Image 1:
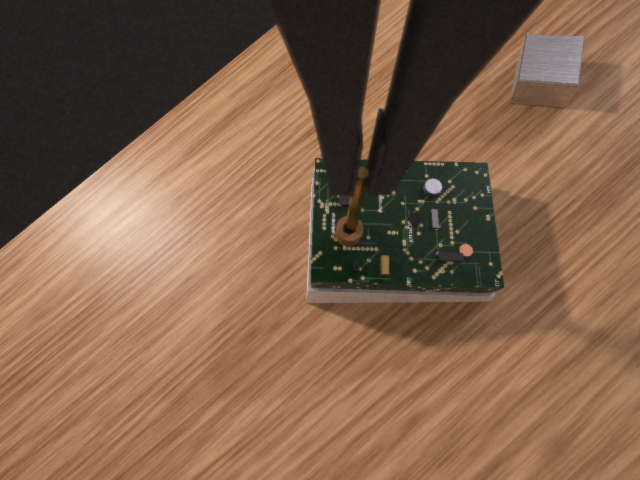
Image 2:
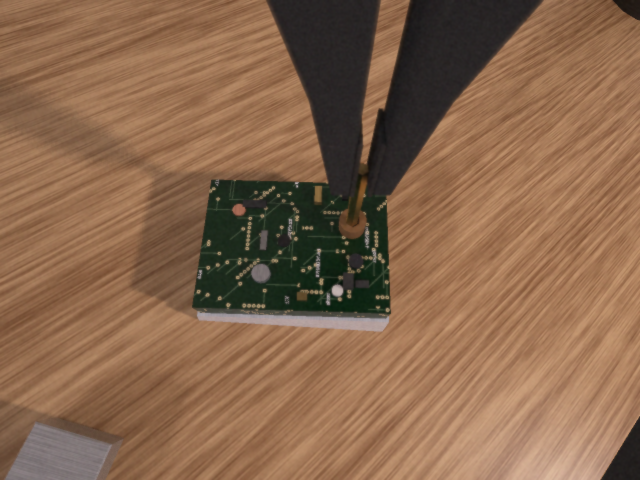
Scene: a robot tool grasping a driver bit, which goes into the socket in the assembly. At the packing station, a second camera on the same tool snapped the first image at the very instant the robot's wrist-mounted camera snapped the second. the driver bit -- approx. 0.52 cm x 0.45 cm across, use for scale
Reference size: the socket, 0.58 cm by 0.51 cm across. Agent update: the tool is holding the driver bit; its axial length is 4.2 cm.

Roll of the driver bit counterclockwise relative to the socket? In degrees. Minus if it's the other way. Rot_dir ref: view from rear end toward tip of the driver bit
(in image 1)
2

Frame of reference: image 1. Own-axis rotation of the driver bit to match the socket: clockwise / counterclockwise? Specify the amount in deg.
2 degrees clockwise

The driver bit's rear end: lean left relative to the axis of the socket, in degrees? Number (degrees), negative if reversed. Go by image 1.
0

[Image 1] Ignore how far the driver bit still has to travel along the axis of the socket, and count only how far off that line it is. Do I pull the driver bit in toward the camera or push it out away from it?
Pull it in toward the camera, 1.2 mm.

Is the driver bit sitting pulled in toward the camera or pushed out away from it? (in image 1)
Pushed out away from the camera, 1.2 mm.

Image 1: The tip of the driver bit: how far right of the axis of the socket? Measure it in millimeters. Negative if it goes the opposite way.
0.5
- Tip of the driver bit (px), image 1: (351, 224)
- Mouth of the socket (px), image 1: (349, 228)
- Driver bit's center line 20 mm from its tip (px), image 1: (355, 203)
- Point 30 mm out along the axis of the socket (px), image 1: (356, 196)
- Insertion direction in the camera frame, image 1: [0.00, 0.33, 0.94]
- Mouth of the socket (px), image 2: (353, 220)
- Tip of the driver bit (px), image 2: (351, 221)
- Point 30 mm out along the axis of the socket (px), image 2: (360, 185)
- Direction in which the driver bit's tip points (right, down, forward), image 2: [0.00, 0.35, 0.94]
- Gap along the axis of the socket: 1.2 mm
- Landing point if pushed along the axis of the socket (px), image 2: (351, 222)
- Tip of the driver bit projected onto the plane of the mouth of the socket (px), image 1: (351, 225)
